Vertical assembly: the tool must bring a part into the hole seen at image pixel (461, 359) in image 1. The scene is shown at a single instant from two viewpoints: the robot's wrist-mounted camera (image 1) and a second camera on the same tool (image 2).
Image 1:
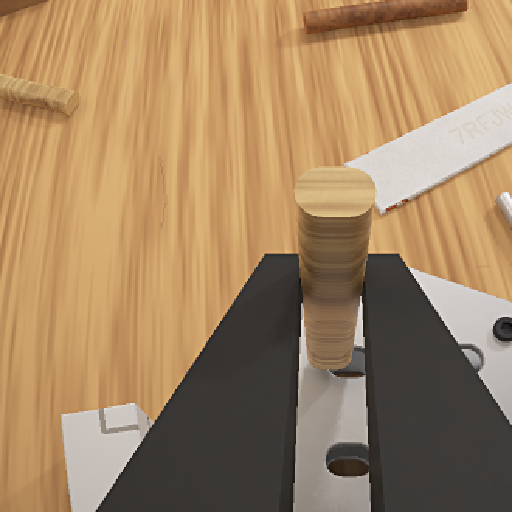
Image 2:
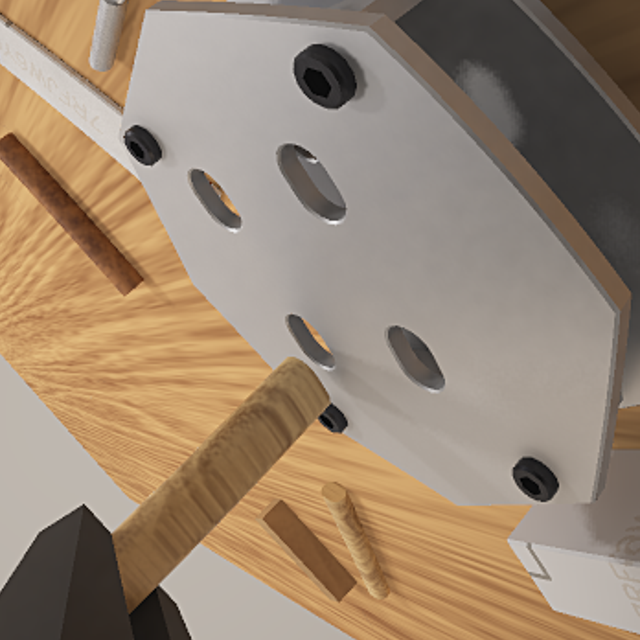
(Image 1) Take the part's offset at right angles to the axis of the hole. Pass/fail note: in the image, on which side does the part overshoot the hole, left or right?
Left
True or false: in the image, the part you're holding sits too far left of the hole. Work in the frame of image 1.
True
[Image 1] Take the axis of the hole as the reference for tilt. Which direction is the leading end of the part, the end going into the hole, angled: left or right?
left
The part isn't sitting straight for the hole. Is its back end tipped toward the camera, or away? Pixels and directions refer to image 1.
Toward
